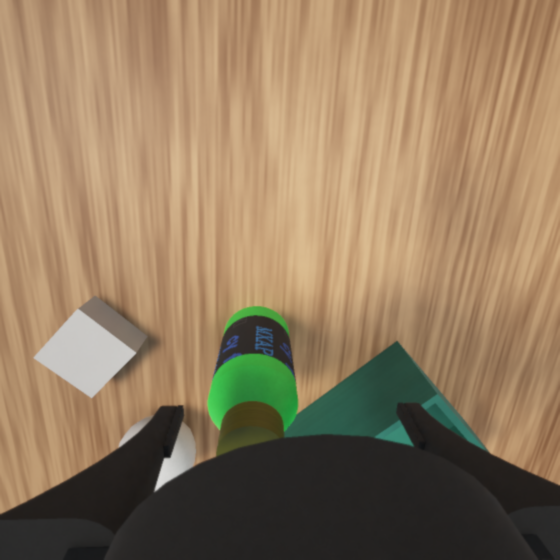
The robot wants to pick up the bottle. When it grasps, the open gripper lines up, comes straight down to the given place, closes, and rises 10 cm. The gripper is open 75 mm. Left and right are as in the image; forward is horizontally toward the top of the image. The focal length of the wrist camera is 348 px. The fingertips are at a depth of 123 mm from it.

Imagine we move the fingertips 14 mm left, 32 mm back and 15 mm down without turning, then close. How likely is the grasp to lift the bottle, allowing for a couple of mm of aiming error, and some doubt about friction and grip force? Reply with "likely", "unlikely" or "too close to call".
likely

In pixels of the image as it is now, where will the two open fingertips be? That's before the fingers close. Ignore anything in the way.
(165, 450) and (343, 447)

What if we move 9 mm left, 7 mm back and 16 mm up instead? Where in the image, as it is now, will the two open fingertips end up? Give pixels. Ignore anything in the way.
(144, 464) and (383, 460)

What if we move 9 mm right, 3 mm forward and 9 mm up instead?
(206, 419) and (434, 416)

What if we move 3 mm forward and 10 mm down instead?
(189, 384) and (388, 382)

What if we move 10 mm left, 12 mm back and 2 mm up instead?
(158, 443) and (368, 439)
